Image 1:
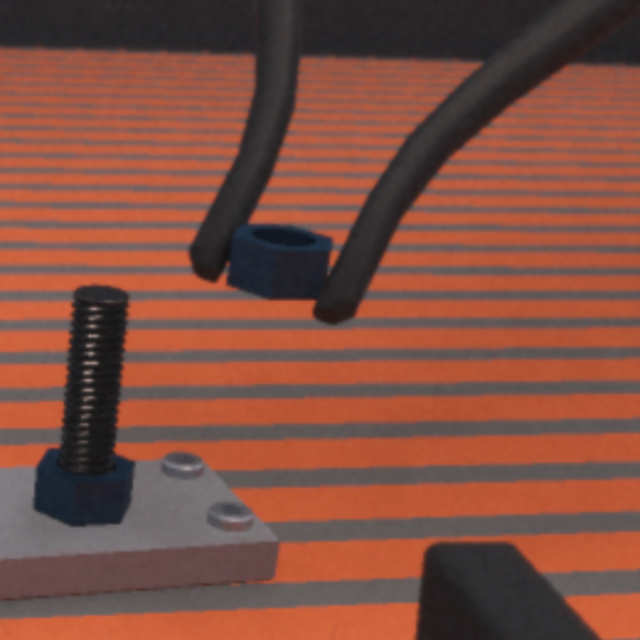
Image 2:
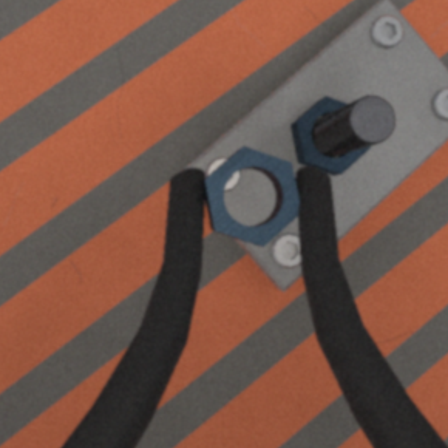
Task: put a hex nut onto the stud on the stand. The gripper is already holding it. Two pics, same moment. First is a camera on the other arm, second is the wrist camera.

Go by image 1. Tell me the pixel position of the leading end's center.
[275, 286]
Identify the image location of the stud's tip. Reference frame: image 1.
[101, 292]
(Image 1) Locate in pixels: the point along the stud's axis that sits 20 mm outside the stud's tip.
[115, 141]
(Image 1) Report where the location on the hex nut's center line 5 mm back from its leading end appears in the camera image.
[281, 250]
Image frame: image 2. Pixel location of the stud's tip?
[373, 119]
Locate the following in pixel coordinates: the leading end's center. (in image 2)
[247, 197]
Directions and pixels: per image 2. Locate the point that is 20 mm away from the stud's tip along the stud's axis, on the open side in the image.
[415, 102]
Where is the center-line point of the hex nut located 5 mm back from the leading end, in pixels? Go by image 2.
[252, 196]
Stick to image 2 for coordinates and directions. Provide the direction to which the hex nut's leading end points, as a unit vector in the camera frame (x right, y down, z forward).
[-0.16, 0.10, 0.98]
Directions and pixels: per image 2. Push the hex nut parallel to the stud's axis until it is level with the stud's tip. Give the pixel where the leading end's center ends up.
[246, 197]
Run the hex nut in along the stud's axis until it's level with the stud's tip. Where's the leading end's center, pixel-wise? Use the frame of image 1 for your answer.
[274, 297]
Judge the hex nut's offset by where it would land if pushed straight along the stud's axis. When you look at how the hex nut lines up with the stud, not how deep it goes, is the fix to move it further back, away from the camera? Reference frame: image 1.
No
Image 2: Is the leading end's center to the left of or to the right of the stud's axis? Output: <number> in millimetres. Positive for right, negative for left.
-20.2
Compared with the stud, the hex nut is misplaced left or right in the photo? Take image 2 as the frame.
Left
